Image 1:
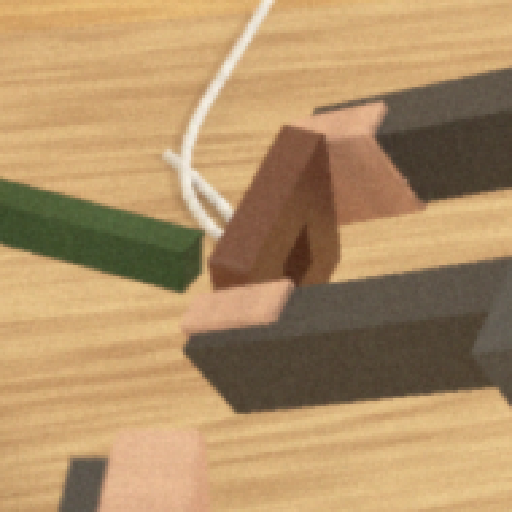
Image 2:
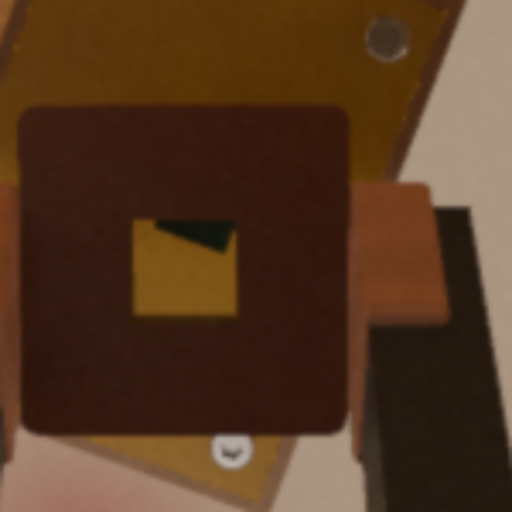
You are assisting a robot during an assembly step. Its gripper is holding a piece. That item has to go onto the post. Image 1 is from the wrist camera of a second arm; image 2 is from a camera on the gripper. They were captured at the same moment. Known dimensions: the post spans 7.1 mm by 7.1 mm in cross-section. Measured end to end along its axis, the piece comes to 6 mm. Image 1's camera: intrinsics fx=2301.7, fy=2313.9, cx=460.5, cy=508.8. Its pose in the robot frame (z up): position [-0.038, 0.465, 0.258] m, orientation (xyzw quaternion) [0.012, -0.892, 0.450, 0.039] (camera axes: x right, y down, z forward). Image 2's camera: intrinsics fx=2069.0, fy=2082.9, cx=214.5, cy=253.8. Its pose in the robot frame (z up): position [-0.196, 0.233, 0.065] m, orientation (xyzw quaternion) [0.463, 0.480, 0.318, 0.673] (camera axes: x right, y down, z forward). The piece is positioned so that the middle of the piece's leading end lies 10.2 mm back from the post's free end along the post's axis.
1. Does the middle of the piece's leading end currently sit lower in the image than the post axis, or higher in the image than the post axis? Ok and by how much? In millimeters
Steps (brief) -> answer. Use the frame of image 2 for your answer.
Leading end at [184, 263], post at [202, 205]
Gap along the axis ≈ 10.2 mm
Pushed straight on, it lands at [186, 250]
Its miss has a component of 44.5 px down in the image
Scale that way ≈ 10.84 px/mm
Offset = 44.5 / 10.84 = 4.1 mm
Answer: 4.1 mm lower

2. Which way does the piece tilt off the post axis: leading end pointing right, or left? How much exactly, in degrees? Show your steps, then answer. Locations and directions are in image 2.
Leading end at [184, 263]
10 mm back along its center line: [183, 278]
If it were straight, that would be at [183, 278]
The difference has a component of 0.2 px right
At about 12.08 px/mm, that's 0.2 / 12.08 = 0.0 mm
Its tail end leans asin(0.0 / 10) = 0° that way
Answer: 0°

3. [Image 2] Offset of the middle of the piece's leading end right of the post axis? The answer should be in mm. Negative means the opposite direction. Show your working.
Leading end at [184, 263], post at [202, 205]
Gap along the axis ≈ 10.2 mm
Pushed straight on, it lands at [186, 250]
Its miss has a component of 15.9 px left
Scale that way ≈ 10.83 px/mm
Offset = 15.9 / 10.83 = 1.5 mm
Answer: -1.5

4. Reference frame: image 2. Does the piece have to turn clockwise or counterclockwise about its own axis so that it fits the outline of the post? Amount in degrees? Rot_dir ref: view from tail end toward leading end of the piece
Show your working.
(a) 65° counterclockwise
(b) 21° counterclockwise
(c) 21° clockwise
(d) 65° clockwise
Across its leading end, its midline runs from [25, 263] to [344, 263]
Matched to the post, that would run from [35, 207] to [333, 319]
So it's rolled about 21° counterclockwise
Answer: c

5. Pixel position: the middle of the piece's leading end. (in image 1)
[257, 253]

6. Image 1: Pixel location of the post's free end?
[193, 262]

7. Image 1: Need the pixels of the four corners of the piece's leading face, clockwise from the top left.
[284, 119], [303, 247], [230, 384], [205, 260]

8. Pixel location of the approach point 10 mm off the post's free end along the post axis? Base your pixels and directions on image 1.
[255, 279]

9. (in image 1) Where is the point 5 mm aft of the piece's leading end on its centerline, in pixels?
[288, 262]

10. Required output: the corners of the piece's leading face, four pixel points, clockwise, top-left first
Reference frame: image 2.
[24, 103], [345, 103], [342, 421], [27, 421]

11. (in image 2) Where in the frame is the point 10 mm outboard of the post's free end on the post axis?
[201, 216]

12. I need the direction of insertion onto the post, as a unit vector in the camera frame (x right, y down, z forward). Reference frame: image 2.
[0.00, -0.12, 0.99]

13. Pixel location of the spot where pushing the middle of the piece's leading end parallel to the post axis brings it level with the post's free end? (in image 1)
[193, 236]
